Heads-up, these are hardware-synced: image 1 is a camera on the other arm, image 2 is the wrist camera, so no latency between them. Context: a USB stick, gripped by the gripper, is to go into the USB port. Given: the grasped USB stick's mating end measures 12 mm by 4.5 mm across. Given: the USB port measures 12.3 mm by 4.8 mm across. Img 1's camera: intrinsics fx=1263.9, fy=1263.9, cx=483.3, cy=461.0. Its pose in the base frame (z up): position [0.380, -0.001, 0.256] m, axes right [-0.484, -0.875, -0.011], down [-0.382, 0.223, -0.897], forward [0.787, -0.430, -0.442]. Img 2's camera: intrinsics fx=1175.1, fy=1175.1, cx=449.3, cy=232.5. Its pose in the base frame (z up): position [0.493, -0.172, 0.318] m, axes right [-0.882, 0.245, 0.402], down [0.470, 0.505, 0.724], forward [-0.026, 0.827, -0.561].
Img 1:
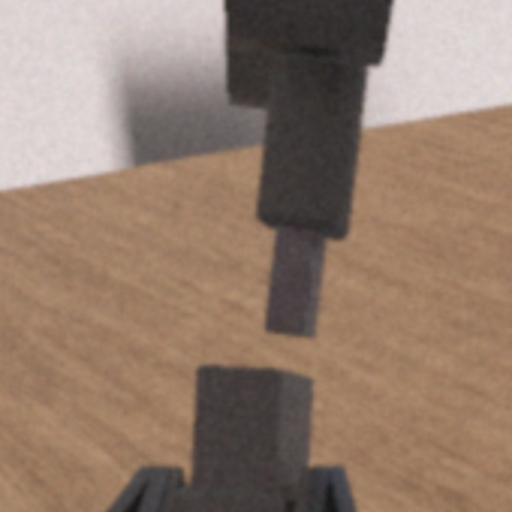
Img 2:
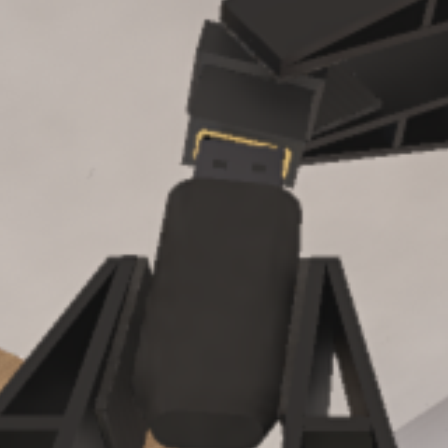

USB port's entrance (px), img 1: (258, 370)
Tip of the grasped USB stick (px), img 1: (290, 335)
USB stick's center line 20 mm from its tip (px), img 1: (311, 159)
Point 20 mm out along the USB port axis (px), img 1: (268, 195)
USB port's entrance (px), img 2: (242, 154)
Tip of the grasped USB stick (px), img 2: (241, 155)
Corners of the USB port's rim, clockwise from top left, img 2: (202, 133), (286, 151), (280, 175), (198, 157)
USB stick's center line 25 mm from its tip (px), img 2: (227, 271)
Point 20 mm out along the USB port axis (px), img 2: (222, 248)
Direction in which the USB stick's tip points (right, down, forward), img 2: [-0.07, -0.63, 0.77]
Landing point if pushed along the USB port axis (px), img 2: (245, 137)
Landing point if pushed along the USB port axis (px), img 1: (288, 372)

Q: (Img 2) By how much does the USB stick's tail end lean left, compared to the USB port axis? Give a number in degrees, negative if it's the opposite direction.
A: -3

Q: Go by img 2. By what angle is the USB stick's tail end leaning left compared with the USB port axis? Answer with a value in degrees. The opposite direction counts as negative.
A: -3

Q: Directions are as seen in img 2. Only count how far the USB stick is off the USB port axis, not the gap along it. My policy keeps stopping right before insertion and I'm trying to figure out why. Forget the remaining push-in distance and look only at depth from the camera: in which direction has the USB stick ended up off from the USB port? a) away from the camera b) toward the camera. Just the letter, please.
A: b

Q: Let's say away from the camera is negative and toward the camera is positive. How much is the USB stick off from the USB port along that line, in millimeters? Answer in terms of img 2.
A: +3.4 mm

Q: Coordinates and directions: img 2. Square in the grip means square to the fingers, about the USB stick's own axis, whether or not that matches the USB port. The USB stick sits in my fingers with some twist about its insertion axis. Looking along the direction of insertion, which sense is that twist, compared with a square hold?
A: Clockwise

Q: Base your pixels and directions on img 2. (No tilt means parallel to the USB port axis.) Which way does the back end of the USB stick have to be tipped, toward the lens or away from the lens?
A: Away from the lens
